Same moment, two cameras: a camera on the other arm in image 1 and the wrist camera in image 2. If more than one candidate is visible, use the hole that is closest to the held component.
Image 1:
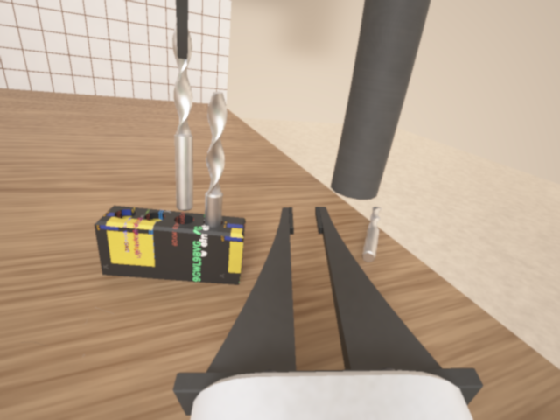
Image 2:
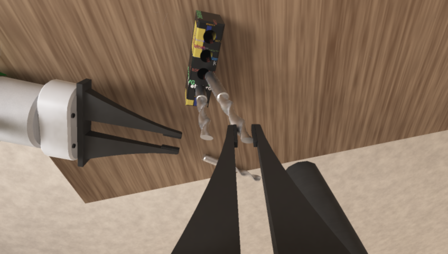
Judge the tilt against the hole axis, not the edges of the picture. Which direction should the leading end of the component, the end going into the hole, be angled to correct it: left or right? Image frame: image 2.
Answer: right
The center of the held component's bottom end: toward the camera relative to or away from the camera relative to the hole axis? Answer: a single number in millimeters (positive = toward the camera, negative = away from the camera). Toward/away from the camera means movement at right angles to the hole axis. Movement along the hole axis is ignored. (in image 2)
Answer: -1
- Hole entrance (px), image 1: (184, 219)
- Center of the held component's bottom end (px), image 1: (184, 208)
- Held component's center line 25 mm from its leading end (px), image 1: (184, 171)
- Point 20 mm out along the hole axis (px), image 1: (184, 191)
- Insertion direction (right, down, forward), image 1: [-0.13, 0.89, 0.44]
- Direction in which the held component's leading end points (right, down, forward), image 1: [-0.08, 0.95, 0.32]
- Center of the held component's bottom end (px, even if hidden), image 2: (209, 75)
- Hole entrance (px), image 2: (203, 73)
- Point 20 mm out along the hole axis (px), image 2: (204, 82)
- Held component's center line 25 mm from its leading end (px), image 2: (216, 86)
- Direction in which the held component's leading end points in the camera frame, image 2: [-0.28, -0.56, 0.78]
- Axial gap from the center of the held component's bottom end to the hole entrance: 5 mm
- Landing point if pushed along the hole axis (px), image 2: (209, 73)
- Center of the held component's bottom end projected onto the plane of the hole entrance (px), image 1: (185, 214)
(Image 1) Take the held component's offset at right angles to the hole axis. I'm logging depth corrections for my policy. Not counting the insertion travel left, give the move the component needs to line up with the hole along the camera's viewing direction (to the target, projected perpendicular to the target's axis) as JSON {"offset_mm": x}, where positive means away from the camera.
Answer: {"offset_mm": -6}
